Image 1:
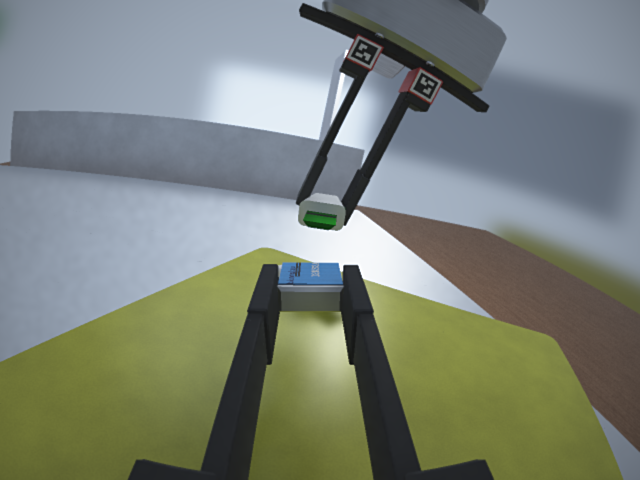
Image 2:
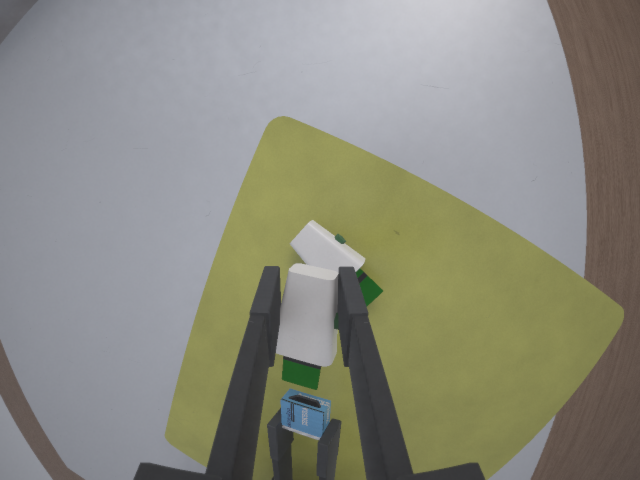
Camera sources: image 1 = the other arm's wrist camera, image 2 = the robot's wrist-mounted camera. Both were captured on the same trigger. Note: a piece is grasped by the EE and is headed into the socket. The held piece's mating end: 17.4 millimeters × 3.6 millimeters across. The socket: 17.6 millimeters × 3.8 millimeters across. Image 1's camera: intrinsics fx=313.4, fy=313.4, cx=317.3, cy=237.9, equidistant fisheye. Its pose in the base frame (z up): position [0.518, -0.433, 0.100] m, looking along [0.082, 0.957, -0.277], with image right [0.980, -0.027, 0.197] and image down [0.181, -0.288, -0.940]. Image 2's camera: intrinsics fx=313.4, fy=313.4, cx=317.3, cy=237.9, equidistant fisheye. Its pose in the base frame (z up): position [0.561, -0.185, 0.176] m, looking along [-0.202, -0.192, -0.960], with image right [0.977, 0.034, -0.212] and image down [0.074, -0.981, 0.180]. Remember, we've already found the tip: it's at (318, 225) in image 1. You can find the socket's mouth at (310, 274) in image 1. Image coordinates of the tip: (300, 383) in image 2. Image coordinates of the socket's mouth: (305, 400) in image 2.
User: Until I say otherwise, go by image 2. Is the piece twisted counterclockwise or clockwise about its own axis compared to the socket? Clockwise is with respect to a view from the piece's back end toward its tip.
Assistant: counterclockwise

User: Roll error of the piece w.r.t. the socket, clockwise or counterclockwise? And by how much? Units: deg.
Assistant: counterclockwise, 7°

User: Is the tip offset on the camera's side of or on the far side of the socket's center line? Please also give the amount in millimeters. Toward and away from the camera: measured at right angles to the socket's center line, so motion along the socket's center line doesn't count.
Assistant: camera's side, 15.6 mm

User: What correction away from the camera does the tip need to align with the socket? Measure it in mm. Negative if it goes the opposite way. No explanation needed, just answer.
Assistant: 15.6

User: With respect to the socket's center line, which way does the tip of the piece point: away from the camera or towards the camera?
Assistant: away

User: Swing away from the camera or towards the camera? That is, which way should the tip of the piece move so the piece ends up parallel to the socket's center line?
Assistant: towards

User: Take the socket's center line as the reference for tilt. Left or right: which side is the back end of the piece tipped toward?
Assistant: Right

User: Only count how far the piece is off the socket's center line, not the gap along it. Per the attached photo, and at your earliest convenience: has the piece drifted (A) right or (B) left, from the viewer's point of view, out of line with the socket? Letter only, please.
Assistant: B
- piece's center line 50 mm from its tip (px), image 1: (324, 203)
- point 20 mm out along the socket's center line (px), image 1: (310, 257)
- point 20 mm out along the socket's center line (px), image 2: (306, 372)
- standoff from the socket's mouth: 25.7 mm
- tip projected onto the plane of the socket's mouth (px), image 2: (300, 420)
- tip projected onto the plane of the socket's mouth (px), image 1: (320, 242)
